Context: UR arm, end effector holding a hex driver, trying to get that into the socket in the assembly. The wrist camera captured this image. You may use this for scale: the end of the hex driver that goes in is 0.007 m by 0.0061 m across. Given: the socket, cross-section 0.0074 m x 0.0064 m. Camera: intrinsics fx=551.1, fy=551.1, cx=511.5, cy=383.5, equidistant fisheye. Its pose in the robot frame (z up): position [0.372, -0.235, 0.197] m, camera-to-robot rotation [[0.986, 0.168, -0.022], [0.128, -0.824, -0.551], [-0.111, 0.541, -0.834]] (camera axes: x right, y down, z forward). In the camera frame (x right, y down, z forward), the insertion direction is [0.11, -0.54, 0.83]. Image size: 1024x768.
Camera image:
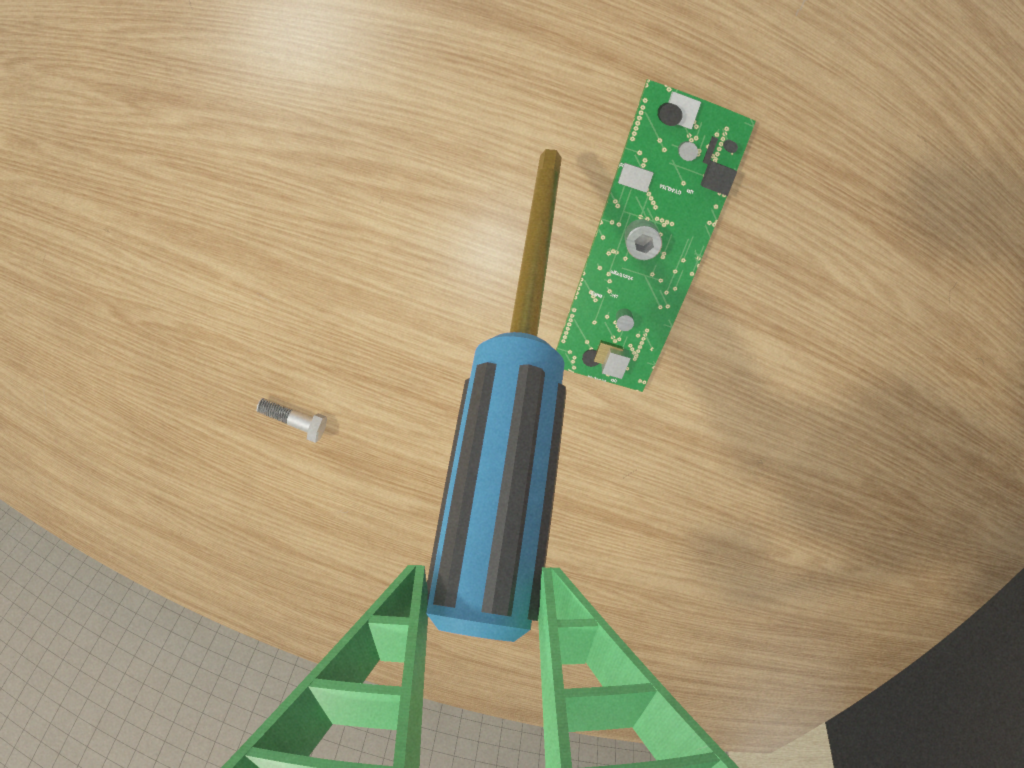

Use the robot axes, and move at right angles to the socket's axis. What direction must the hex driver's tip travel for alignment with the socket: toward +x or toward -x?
+x

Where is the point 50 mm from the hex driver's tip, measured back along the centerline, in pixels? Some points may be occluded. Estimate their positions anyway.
(532, 277)

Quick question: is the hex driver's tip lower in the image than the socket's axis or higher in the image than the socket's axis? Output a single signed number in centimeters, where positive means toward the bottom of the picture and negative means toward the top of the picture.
-2.97

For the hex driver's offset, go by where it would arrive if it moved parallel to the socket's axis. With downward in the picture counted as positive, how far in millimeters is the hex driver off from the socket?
-29.7 mm

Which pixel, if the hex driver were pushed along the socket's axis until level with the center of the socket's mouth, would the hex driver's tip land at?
(551, 153)

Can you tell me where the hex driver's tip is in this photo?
(551, 155)

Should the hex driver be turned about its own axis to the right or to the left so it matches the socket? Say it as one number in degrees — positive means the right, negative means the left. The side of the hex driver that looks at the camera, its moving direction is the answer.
12

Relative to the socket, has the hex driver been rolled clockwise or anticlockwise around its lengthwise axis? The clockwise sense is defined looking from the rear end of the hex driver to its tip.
anticlockwise

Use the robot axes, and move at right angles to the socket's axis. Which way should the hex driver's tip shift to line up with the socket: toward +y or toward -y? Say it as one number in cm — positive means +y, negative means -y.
-2.52

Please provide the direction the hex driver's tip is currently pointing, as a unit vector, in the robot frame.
[-0.02, 0.52, -0.86]

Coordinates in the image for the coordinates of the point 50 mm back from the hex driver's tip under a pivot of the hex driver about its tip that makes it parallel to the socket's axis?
(541, 188)

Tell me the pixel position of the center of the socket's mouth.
(644, 243)

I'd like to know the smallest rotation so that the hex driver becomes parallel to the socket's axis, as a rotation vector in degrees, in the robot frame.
[-31, -1, 0]

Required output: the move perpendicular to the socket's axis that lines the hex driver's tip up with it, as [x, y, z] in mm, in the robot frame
[36.4, -25.2, 0.0]

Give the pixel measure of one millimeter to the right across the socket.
2.9

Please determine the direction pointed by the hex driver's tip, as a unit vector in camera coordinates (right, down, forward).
[0.14, -0.89, 0.43]

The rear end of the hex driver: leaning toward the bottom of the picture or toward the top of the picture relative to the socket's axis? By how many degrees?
down, 31°

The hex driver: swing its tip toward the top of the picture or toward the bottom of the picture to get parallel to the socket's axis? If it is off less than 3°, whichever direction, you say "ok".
down

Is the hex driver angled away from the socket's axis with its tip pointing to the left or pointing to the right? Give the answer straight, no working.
right

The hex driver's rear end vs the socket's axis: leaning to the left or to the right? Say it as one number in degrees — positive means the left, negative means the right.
3

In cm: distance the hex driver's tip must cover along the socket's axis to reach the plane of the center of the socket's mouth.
0.44 cm

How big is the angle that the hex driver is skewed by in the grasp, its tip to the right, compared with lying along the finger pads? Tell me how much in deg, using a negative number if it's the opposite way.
8
